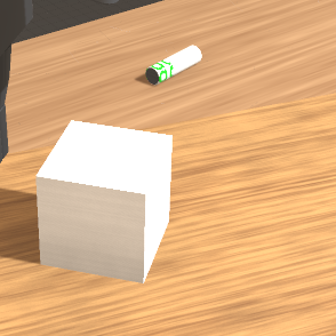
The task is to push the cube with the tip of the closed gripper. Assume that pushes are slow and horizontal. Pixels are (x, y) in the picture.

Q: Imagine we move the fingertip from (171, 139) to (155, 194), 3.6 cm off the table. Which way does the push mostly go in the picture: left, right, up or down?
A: down

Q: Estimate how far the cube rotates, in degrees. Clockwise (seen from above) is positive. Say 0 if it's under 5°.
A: 34
